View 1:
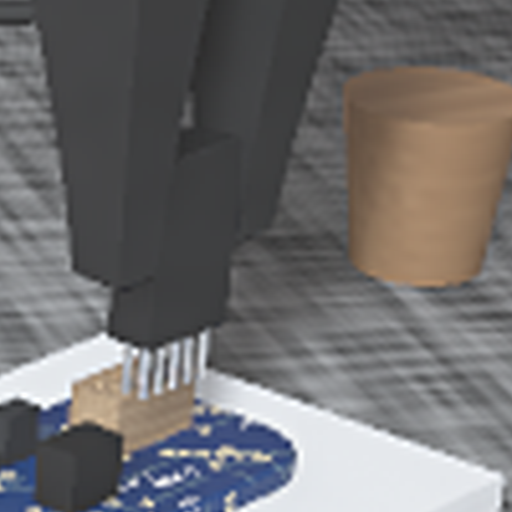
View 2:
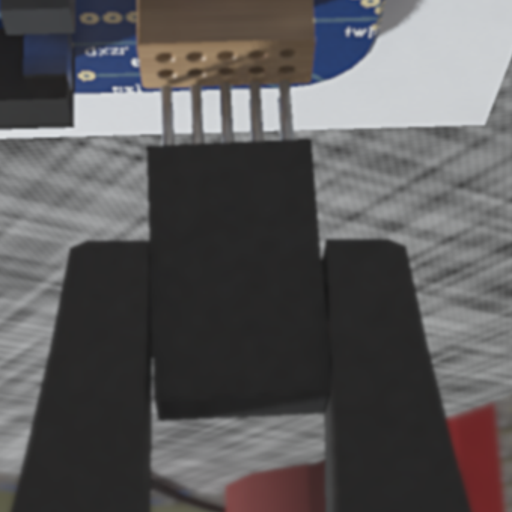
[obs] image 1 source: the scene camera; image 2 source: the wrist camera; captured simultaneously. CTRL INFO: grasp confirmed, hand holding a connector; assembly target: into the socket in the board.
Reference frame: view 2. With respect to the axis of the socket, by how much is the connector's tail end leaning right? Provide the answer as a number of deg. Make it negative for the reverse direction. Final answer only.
+1
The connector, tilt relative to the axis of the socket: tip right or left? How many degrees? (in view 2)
Left, 1 deg
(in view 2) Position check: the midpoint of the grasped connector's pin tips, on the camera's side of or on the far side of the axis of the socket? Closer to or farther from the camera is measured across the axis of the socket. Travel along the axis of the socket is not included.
Far side
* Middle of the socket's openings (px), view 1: [134, 375]
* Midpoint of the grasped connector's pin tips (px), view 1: [163, 384]
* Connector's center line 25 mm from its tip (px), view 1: [179, 173]
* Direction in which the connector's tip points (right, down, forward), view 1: [-0.01, 0.92, 0.40]
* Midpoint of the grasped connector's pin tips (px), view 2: [225, 93]
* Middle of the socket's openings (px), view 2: [226, 64]
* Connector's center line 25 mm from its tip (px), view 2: [240, 365]
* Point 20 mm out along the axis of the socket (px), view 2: [232, 287]
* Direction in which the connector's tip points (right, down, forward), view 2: [-0.04, -0.94, 0.34]
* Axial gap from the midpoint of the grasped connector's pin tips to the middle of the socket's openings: 0.3 mm
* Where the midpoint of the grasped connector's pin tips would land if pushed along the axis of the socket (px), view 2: [225, 90]
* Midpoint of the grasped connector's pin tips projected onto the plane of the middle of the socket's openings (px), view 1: [162, 386]
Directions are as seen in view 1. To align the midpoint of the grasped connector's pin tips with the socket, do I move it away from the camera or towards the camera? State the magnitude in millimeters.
Away, 2.7 mm
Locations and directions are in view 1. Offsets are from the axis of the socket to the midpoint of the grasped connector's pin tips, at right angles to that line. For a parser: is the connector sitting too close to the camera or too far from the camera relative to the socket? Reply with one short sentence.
It is too close to the camera.
